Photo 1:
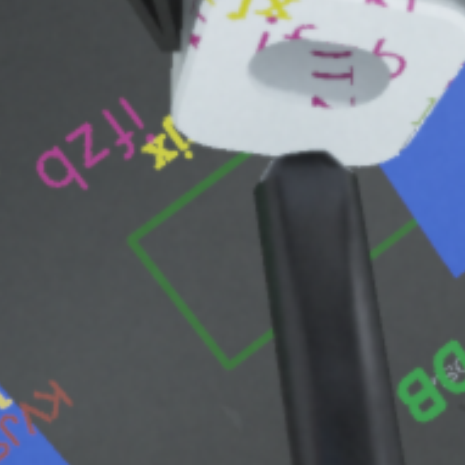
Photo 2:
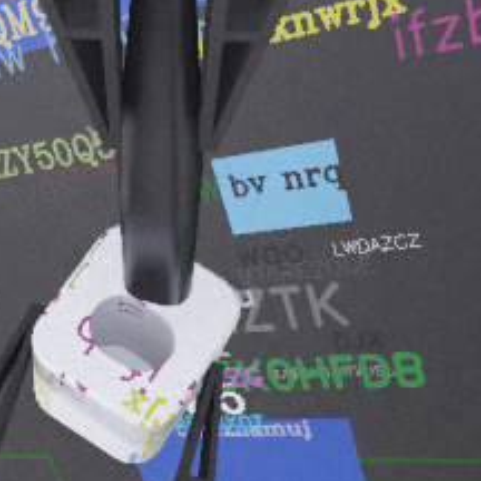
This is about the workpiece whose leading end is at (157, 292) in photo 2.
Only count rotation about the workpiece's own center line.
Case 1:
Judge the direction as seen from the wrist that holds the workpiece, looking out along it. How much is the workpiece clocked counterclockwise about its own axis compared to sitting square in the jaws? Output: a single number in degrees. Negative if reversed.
-14
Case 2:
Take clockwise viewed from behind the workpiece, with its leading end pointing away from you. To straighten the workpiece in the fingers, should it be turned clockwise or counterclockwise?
Counterclockwise
